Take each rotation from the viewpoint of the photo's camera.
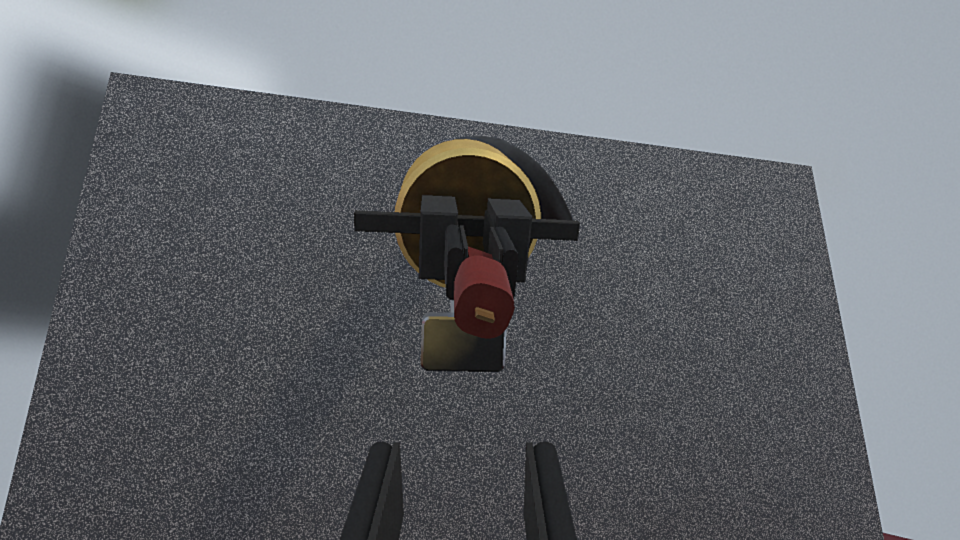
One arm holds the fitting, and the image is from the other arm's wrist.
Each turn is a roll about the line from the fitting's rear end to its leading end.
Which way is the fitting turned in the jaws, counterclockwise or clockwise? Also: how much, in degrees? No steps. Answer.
clockwise, 16°
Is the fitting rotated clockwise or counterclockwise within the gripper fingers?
clockwise
